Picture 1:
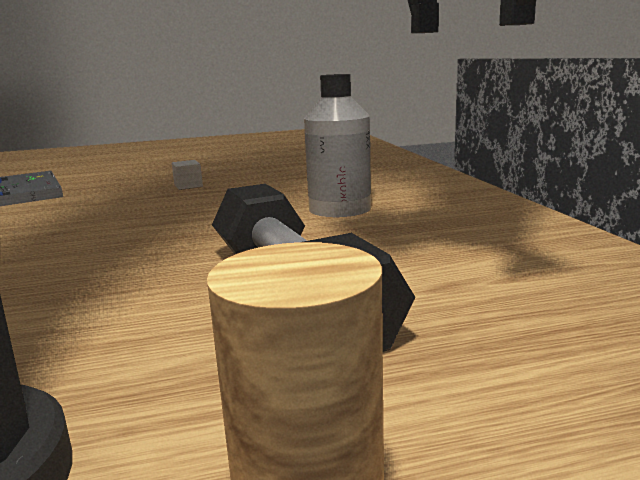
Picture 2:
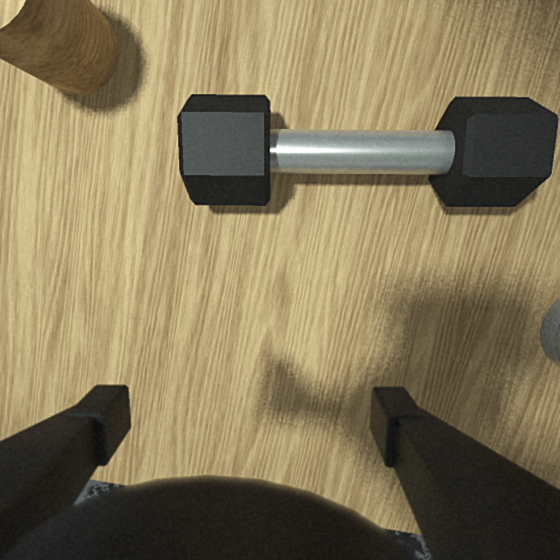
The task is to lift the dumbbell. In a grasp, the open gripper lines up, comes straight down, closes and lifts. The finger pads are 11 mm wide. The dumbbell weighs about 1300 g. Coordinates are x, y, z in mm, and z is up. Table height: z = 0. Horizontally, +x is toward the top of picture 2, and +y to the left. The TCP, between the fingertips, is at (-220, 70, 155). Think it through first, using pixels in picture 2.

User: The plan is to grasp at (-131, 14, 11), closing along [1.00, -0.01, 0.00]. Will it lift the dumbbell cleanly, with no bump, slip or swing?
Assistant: Open fingertips: (352, 208) and (357, 92)
Their height above the table: 11 mm
Way in: clear.
The fingers overlap it by 28 mm from their tips.
Width at the pads: 23 mm
Once gripped, the pads press on it head-on.
Weight: about 1300 g
Center of mass: (358, 152), 1 mm horizontally from the middle of where it's gripped
The pads can hold that.
Answer: Yes.
